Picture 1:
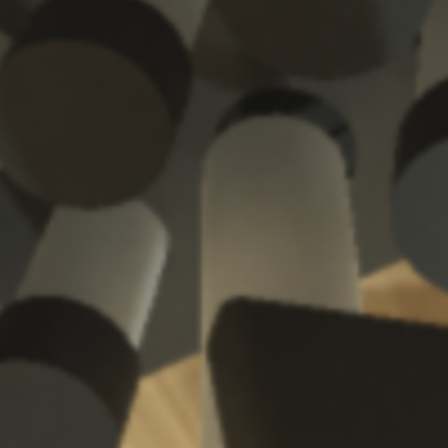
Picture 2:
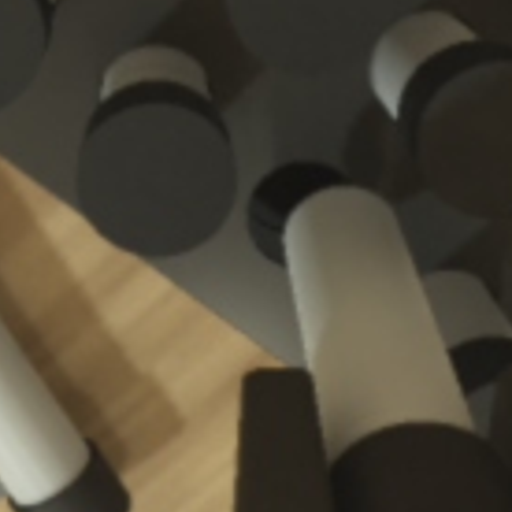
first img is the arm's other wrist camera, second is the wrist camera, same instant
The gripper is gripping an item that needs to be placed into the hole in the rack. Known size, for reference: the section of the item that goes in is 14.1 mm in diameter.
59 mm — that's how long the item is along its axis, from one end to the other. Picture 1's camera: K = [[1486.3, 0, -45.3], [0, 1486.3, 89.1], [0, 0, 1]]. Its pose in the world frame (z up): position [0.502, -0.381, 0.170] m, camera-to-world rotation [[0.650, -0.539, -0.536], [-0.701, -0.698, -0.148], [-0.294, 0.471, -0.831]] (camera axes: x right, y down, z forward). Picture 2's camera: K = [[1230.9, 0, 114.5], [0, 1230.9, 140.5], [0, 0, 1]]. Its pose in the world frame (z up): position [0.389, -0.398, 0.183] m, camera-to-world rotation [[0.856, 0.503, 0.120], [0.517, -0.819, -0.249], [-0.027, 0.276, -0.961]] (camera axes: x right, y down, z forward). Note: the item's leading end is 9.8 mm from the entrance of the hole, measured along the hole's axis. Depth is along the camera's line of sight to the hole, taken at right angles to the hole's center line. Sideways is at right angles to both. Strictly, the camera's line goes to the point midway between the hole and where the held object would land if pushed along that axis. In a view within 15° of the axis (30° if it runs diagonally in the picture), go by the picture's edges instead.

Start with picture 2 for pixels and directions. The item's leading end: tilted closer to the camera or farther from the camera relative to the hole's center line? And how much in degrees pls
closer, 8°
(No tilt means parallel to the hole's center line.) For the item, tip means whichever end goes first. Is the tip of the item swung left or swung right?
It's swung right.
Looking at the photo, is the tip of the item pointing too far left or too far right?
It's pointing too far right.
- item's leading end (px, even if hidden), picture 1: [272, 168]
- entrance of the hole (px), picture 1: [284, 149]
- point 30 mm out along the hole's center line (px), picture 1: [248, 315]
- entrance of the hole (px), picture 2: [303, 215]
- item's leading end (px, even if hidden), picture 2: [340, 233]
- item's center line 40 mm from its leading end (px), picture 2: [398, 438]
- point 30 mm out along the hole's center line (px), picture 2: [336, 307]
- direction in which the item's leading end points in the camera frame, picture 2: [0.03, -0.42, 0.91]
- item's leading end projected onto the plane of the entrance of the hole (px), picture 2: [329, 207]
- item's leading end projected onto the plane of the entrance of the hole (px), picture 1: [283, 121]
